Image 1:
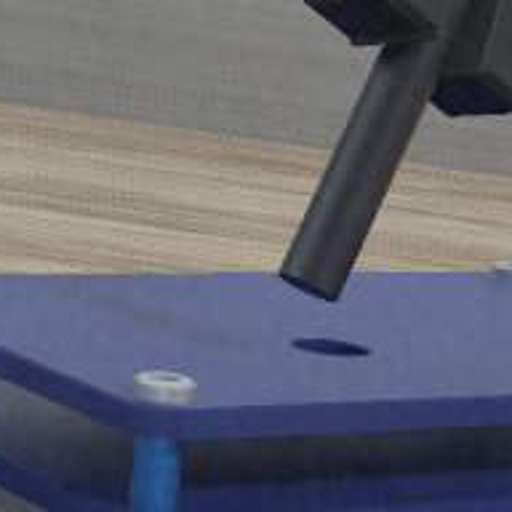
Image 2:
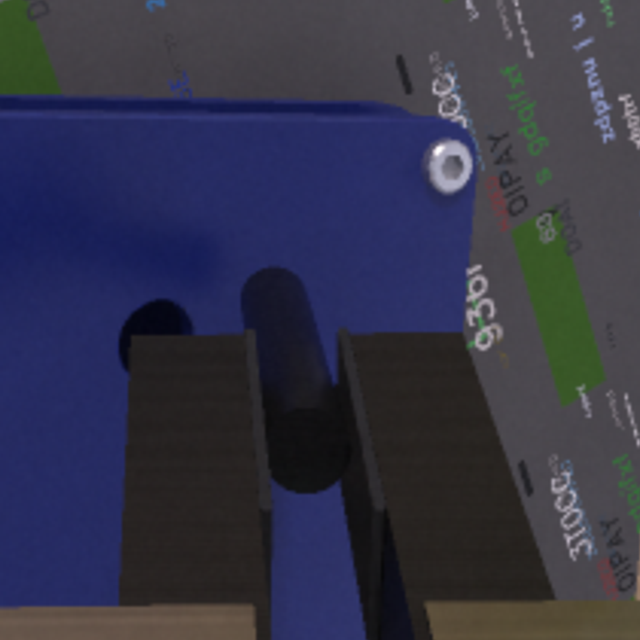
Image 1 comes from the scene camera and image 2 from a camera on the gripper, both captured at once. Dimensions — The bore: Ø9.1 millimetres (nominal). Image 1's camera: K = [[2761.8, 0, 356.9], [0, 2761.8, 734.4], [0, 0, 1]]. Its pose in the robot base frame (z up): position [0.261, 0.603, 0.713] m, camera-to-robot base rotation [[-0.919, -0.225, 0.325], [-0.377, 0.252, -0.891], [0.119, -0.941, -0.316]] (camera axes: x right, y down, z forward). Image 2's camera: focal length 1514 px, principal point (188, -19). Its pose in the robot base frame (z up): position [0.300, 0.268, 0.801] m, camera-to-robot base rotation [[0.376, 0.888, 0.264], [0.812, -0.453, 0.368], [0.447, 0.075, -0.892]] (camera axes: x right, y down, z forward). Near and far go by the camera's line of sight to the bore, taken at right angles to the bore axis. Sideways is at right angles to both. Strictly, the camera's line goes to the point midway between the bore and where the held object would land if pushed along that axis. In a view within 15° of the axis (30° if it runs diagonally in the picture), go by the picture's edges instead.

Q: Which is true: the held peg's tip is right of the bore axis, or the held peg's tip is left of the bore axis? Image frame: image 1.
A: Left
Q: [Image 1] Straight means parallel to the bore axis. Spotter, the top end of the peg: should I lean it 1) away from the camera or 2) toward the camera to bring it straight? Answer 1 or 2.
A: 2
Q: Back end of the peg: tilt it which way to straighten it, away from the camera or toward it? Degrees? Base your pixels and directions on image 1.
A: Toward the camera, 19°
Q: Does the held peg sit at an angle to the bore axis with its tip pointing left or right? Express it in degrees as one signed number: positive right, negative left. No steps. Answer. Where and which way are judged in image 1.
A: -18
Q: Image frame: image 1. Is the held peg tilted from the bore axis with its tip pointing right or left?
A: Left
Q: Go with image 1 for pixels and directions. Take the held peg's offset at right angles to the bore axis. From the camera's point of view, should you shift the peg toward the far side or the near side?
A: The far side
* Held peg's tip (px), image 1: (307, 287)
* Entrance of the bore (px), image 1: (330, 347)
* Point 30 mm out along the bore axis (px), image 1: (361, 83)
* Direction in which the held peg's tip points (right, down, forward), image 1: [-0.42, 0.91, -0.02]
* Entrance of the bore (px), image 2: (157, 341)
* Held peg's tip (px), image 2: (274, 299)
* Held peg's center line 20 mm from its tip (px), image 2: (288, 365)
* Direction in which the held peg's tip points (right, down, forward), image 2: [-0.01, -0.10, 1.00]
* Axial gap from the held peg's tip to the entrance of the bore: 0.83 cm
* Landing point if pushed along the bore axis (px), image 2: (237, 280)
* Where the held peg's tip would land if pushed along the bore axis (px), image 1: (298, 361)
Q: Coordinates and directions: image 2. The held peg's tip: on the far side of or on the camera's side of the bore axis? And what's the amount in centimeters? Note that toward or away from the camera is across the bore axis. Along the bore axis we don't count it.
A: Far side, 0.50 cm
